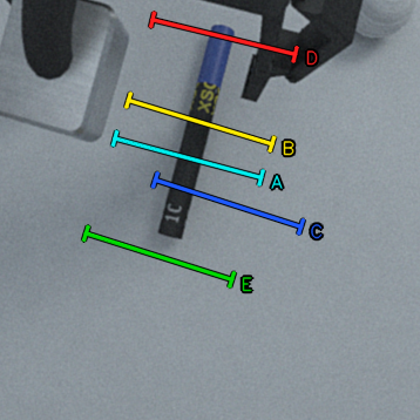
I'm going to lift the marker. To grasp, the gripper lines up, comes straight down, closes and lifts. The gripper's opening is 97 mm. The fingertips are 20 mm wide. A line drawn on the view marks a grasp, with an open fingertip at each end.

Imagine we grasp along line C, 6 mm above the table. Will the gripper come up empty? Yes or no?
No
